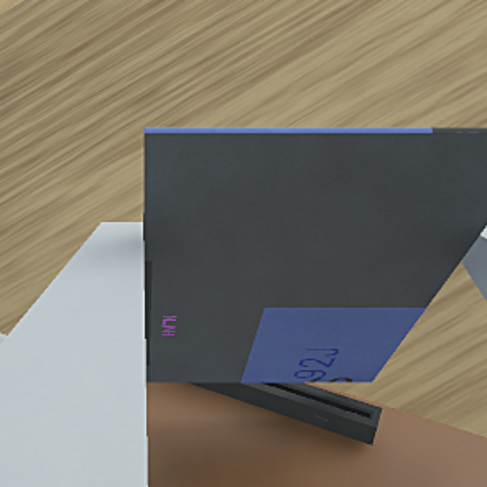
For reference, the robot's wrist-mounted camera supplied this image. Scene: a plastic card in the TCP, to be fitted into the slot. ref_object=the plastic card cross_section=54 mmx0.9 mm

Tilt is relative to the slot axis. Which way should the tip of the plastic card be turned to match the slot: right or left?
Right

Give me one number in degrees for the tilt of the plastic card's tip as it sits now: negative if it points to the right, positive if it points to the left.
+7°

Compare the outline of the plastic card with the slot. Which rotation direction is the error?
Counterclockwise

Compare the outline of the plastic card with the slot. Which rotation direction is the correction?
Clockwise

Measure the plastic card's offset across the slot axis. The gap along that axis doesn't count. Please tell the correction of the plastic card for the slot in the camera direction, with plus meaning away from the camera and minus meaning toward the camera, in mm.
+5.4 mm

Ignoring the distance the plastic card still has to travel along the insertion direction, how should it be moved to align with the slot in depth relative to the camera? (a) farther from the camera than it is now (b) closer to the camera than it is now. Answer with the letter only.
a

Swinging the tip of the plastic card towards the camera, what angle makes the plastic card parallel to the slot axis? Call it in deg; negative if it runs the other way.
10
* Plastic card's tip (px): (257, 380)
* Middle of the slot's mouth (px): (258, 378)
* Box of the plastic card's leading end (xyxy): [148, 378, 366, 382]
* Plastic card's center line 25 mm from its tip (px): (274, 333)
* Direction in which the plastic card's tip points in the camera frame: [0.00, 0.54, 0.84]
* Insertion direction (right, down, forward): [0.10, 0.68, 0.72]
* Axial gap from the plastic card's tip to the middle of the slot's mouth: 7.4 mm
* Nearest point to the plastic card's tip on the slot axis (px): (259, 361)
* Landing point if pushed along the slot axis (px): (256, 397)
